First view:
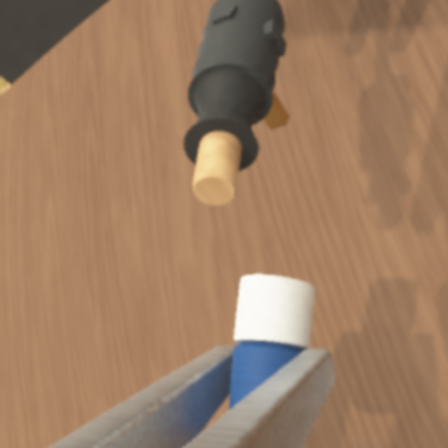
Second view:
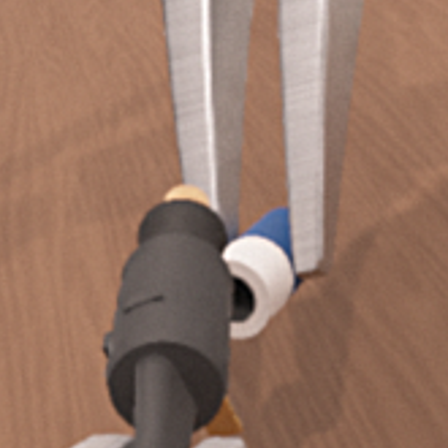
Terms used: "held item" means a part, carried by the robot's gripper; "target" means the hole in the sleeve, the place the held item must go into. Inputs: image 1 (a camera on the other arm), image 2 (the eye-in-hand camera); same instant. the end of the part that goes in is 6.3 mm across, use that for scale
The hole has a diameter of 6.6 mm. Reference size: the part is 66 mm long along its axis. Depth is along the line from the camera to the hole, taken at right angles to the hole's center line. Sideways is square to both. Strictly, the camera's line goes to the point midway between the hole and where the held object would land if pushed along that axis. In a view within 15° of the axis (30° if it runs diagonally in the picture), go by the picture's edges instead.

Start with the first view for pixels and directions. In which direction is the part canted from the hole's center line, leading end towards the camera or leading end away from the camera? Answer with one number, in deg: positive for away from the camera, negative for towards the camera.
-23

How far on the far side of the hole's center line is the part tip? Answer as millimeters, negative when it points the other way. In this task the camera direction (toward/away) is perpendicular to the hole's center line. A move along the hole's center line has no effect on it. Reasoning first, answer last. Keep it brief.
The first view: leading end at (213, 191), hole at (278, 284)
The second view: leading end at (186, 206), hole at (232, 299)
Let g be the gap along the axis, d the offset away from the first view's camera, and s the offset to the right in the first view
s ≈ -11.4 mm
In the first view it looks 11.2 mm out along the axis: 0.98 g - 0.18 d - 0.01 s = 11.2
In the second view it looks -12.7 mm across the axis (down is positive): 0.99 d + 0.12 s = -12.7
Solving: g = 9.2 mm, d = -11.4 mm
Final answer: -11.4

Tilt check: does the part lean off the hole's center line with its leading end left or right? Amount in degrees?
3 degrees right
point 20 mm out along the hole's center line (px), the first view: (296, 156)
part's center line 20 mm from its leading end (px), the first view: (231, 88)
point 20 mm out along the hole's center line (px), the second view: (173, 359)
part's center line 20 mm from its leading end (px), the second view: (175, 294)
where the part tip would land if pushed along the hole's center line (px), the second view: (214, 184)
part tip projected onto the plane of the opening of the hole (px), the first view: (203, 257)

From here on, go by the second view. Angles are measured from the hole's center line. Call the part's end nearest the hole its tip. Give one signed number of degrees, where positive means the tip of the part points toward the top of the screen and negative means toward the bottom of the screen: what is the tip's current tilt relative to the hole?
22
